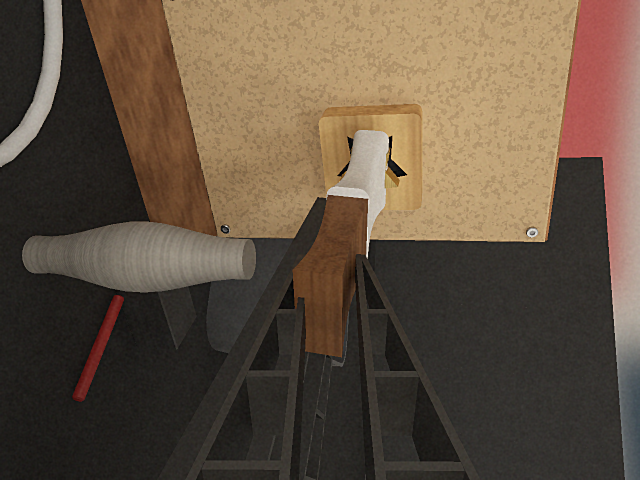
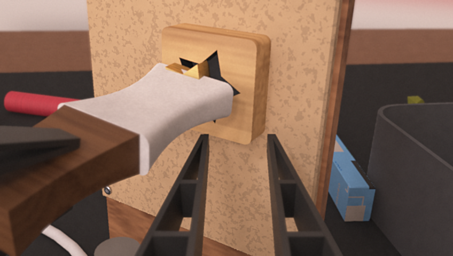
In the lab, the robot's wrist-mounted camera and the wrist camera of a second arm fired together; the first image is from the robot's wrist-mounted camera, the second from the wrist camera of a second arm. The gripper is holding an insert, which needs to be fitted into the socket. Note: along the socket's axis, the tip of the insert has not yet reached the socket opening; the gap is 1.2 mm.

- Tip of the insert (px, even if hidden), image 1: (372, 164)
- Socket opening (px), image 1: (371, 164)
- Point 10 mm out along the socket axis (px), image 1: (368, 176)
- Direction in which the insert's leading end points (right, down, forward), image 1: [0.23, -0.54, 0.81]
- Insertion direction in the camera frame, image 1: [0.19, -0.53, 0.83]
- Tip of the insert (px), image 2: (201, 84)
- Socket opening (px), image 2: (205, 85)
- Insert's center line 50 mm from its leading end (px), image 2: (96, 140)
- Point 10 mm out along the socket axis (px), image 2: (188, 92)
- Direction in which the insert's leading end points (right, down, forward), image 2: [0.49, -0.36, 0.79]
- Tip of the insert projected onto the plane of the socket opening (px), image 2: (203, 83)
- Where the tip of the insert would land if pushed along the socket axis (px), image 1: (372, 163)
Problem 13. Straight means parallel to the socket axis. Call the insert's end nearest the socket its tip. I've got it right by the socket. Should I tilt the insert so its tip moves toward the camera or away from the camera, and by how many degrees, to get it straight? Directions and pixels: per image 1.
Tip away from the camera, 2°
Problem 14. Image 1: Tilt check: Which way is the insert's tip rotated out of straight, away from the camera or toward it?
The tip is rotated 2° toward the camera.
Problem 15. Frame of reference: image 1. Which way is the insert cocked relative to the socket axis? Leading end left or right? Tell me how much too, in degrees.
Right, 2°
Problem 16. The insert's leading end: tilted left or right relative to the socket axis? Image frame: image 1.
Right
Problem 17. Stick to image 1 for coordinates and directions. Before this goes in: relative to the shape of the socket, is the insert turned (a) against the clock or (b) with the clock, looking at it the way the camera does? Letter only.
b
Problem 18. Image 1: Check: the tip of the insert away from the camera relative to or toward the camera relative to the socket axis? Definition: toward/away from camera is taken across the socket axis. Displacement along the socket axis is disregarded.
Toward
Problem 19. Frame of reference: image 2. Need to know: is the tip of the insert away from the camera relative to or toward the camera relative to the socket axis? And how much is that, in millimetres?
Away, 0.3 mm
